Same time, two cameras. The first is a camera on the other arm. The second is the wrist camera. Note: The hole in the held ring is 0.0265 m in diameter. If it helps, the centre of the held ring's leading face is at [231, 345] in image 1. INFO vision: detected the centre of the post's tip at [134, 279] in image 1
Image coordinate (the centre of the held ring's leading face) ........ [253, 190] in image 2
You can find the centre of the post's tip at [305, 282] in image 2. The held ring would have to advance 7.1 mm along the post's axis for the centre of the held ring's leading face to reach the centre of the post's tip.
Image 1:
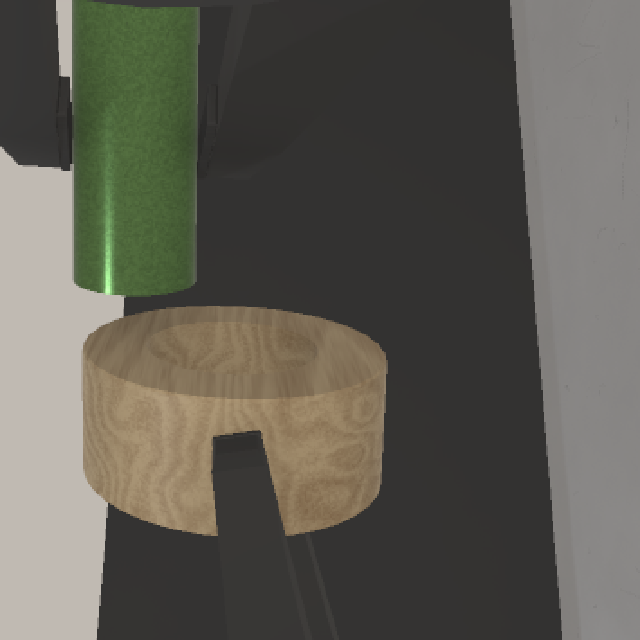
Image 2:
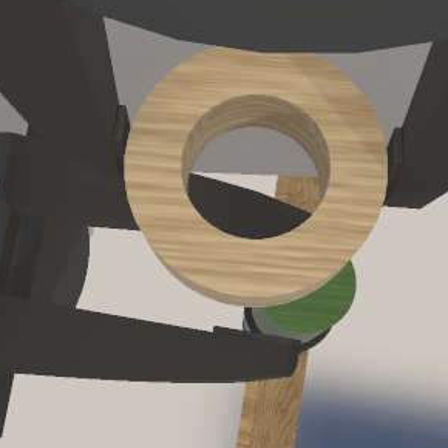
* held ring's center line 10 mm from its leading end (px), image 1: [230, 406]
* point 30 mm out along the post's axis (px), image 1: [133, 447]
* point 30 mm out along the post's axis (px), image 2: [320, 260]
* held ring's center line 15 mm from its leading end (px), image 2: [255, 171]
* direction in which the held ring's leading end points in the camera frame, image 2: [0.01, 0.18, 0.98]
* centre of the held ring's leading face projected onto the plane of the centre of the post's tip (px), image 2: [253, 198]
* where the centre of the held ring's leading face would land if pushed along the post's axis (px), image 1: [232, 302]

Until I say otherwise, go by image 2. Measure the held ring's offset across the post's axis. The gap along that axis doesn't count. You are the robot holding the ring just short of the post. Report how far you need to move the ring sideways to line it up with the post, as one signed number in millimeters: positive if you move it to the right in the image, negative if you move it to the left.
+10.7 mm

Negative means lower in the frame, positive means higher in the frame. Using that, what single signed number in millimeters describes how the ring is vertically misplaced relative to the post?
+17.6 mm

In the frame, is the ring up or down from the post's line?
It's up from the line in the frame.
